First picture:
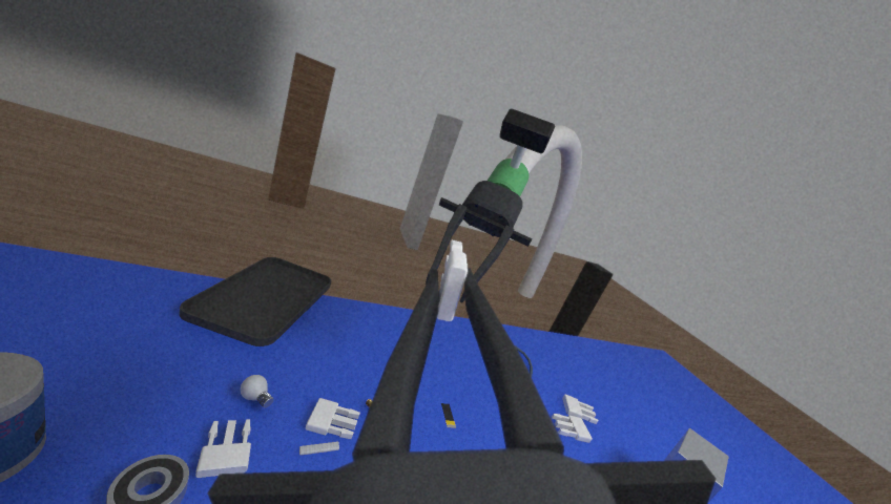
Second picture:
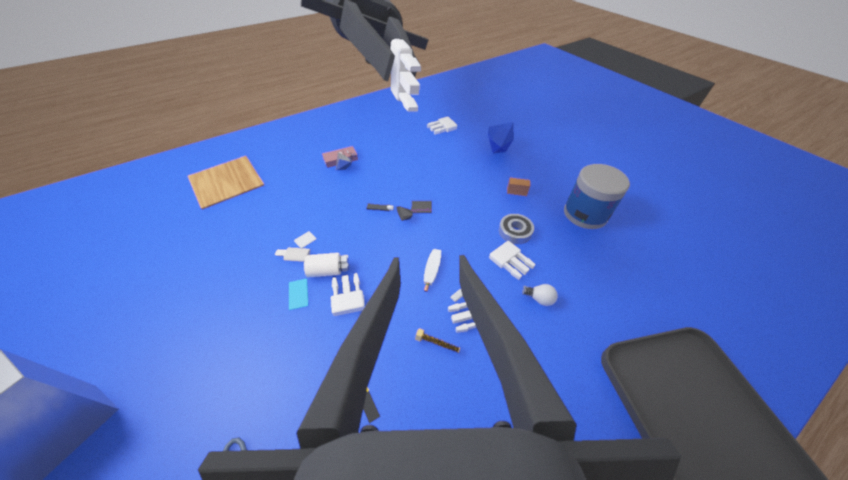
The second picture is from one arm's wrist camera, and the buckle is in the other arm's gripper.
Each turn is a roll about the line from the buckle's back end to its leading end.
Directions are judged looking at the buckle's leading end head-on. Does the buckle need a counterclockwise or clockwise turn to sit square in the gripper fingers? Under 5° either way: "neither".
clockwise
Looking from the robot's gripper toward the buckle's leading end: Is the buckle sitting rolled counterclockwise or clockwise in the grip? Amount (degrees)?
clockwise, 16°
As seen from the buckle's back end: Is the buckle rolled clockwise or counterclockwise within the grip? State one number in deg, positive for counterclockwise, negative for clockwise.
-16
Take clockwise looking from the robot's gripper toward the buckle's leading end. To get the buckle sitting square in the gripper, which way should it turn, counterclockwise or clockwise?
counterclockwise
